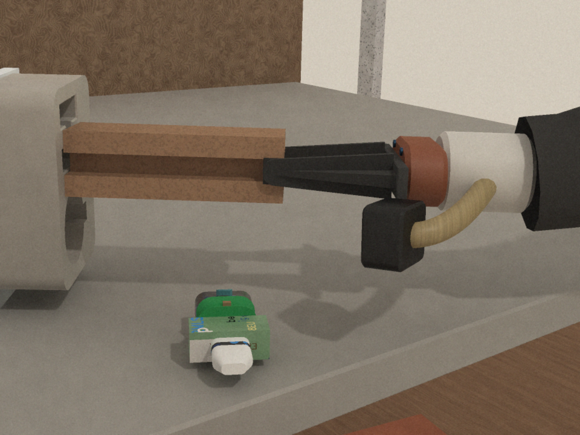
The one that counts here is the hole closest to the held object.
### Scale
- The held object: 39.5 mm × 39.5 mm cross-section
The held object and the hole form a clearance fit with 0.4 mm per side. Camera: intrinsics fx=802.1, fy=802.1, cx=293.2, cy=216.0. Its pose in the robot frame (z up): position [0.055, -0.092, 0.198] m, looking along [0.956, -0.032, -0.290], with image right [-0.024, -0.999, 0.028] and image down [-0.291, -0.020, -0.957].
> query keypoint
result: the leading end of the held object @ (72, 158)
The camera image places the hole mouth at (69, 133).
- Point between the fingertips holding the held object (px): (264, 165)
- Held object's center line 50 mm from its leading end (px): (154, 160)
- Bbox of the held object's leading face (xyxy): [62, 122, 82, 195]
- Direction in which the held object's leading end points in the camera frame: [-1.00, -0.03, 0.00]

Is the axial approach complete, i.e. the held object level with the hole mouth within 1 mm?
Yes
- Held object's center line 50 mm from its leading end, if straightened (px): (154, 160)
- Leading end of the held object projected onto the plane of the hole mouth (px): (71, 158)

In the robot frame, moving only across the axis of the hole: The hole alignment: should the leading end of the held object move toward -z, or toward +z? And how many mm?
+z, 15.4 mm

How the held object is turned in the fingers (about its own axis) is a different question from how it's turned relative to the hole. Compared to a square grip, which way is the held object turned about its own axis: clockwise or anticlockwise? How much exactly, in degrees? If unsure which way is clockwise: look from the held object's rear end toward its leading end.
Anticlockwise, 0.7°

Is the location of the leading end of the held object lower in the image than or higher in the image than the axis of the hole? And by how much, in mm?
Lower, 15.0 mm

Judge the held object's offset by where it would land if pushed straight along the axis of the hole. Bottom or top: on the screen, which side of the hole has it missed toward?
bottom

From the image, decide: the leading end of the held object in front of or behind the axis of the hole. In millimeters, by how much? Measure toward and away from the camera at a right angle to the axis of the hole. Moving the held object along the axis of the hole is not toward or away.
Unclear from this view: probably between 4.0 mm in front and 6.0 mm behind. A closer look or another angle would help.

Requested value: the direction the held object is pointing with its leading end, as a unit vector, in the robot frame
[0.03, 1.00, 0.00]

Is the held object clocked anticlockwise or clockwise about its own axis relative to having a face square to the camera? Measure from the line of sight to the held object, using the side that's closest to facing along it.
Anticlockwise

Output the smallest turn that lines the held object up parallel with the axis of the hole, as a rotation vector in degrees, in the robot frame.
[0, 0, 2]

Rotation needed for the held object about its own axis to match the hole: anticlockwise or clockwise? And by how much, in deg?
Anticlockwise, 3.0°

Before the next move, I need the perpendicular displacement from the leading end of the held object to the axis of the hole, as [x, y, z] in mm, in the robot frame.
[-0.6, 0.0, 15.4]

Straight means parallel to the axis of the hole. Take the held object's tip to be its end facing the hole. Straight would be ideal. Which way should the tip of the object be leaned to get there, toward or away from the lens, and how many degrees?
Toward the lens, 1.7°

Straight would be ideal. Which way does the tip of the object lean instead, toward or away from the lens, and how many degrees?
Away from the lens, 1.7°
